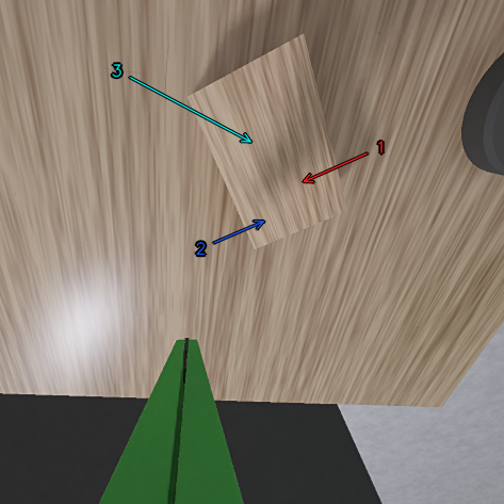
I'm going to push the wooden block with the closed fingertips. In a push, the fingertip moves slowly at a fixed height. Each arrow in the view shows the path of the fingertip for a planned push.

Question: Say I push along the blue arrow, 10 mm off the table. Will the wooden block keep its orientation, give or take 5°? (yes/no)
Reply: no
